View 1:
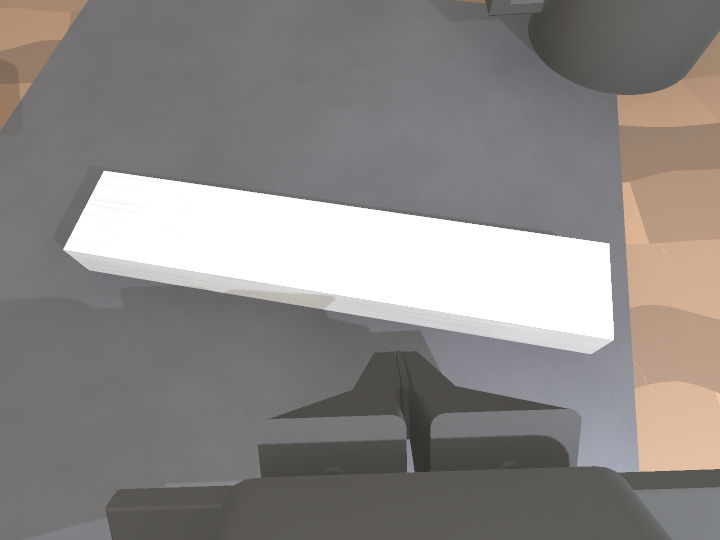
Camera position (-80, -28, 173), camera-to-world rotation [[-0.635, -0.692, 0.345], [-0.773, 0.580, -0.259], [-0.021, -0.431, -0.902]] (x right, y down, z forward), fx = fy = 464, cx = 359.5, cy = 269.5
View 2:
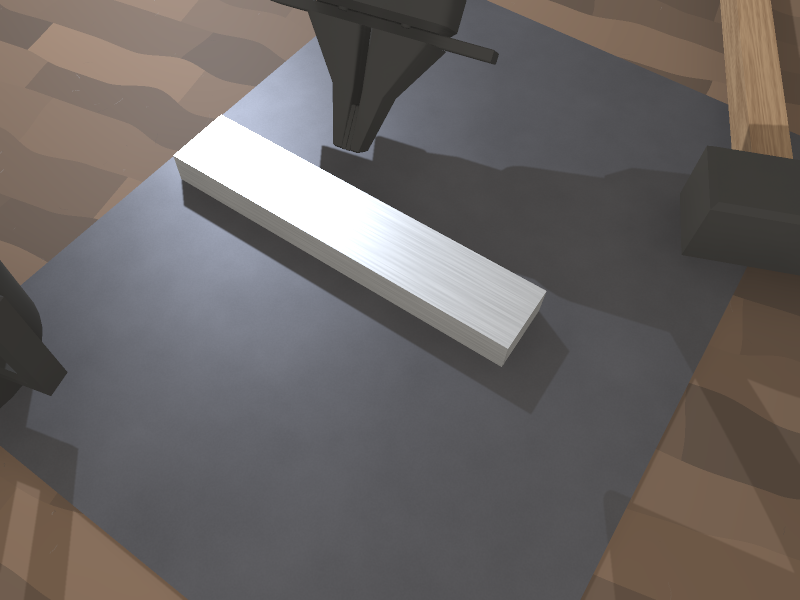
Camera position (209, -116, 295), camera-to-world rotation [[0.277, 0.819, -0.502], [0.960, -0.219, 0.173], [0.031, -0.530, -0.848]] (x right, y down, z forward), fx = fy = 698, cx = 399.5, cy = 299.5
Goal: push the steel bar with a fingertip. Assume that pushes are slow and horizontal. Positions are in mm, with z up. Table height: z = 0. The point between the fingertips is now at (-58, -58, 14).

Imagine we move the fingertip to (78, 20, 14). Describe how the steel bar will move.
It slides along with almost no turn.

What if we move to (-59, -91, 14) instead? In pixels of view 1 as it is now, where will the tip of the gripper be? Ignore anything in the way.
(465, 317)

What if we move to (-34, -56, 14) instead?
(347, 324)
